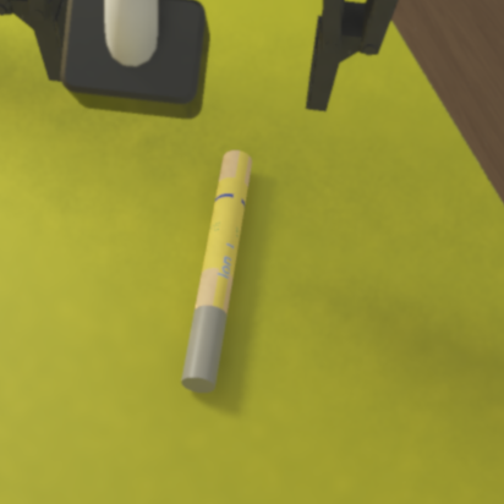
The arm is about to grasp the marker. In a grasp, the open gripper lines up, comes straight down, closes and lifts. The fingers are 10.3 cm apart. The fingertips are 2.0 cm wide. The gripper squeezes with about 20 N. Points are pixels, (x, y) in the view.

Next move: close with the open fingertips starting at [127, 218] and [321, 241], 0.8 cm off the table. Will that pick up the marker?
Yes
